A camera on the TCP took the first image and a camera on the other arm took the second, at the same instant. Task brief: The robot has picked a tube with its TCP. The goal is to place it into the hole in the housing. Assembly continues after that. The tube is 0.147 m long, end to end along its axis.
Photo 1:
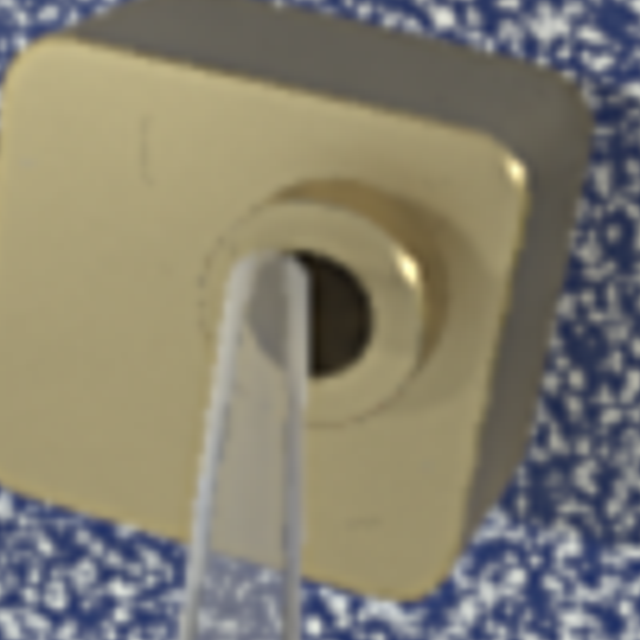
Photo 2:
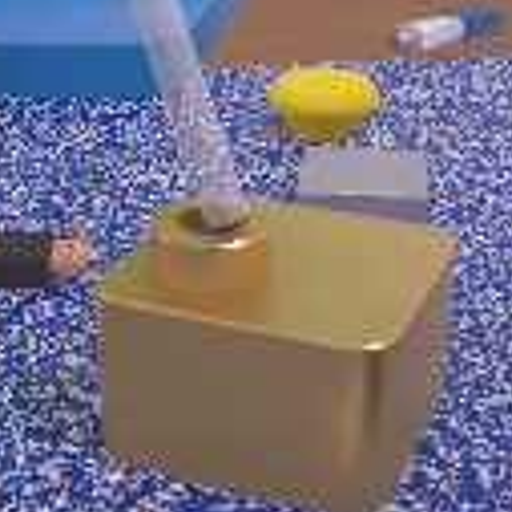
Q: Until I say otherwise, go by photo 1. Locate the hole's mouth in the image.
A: (309, 315)
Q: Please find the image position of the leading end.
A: (268, 289)
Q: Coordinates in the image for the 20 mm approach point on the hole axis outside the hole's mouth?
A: (243, 377)
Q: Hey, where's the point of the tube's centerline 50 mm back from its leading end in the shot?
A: (252, 468)
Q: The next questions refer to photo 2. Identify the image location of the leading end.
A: (227, 218)
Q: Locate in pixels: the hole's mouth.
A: (211, 219)
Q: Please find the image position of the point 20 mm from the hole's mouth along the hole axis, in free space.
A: (210, 120)
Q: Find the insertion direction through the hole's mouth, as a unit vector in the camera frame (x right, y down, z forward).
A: [0.01, 0.91, 0.42]
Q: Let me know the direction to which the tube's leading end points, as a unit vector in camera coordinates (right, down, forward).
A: [0.30, 0.89, 0.34]
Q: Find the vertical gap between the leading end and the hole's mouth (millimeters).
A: 1.9 mm
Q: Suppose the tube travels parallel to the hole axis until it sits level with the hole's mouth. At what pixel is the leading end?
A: (227, 227)
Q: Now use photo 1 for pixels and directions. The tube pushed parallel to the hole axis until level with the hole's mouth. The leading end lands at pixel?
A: (274, 284)
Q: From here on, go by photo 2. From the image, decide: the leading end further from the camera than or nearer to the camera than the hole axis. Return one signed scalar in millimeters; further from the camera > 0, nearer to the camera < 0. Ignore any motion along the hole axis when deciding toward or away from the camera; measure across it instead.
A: -3.9
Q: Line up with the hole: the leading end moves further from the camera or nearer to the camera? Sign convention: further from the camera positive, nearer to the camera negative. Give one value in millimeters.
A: 3.9
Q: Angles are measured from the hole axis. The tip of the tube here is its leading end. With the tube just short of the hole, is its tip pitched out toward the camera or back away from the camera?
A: Out toward the camera
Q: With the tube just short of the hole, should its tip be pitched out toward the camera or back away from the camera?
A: Back away from the camera
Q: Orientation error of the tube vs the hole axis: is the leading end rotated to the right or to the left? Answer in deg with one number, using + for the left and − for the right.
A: -17.4
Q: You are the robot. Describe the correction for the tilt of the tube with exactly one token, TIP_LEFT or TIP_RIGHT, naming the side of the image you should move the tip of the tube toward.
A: TIP_LEFT
